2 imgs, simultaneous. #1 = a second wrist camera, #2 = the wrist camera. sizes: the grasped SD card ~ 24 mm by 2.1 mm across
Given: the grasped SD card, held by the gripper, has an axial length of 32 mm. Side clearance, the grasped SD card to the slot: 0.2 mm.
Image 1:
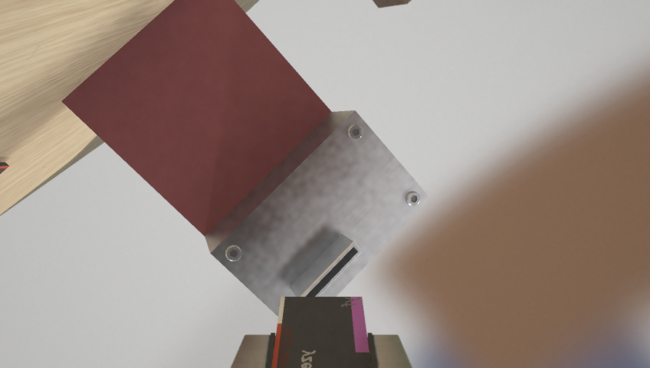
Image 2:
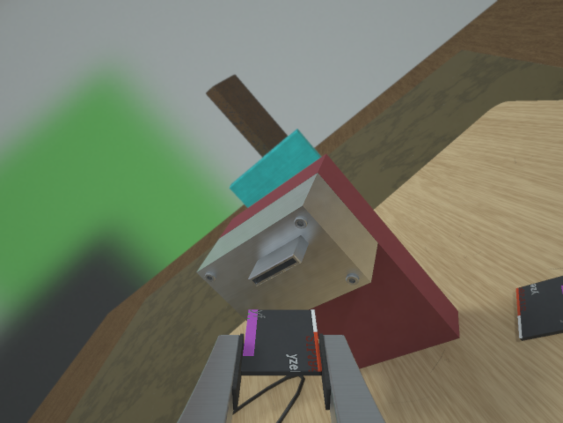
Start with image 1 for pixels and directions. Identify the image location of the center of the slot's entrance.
(331, 274)
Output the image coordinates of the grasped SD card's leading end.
(321, 299)
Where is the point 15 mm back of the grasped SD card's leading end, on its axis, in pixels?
(321, 330)
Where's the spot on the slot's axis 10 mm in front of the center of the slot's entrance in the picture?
(340, 283)
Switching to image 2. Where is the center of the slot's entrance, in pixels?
(273, 271)
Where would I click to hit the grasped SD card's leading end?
(281, 311)
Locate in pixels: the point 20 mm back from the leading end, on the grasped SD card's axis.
(281, 347)
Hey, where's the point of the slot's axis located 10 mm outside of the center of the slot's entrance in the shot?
(265, 288)
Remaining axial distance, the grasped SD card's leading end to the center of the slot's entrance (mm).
20.9 mm
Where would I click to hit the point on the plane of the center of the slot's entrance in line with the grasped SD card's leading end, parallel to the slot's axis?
(296, 274)
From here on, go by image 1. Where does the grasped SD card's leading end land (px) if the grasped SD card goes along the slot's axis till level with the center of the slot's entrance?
(303, 279)
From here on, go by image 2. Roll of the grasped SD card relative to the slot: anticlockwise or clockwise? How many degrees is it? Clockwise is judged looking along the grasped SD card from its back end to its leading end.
clockwise, 41°
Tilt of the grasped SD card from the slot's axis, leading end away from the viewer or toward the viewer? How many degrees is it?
away, 18°
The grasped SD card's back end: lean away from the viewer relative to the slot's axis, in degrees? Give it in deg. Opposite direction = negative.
-18
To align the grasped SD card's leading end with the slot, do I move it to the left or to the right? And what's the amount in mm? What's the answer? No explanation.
left, 8.9 mm
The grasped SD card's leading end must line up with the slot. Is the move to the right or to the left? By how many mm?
left, 8.9 mm
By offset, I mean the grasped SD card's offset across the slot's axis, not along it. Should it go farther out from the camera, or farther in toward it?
Farther out from the camera, 3.5 mm.
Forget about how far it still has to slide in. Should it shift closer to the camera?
No
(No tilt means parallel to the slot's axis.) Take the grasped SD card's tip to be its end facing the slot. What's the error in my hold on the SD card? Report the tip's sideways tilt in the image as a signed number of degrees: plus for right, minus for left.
-11°
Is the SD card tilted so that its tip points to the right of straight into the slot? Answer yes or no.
no
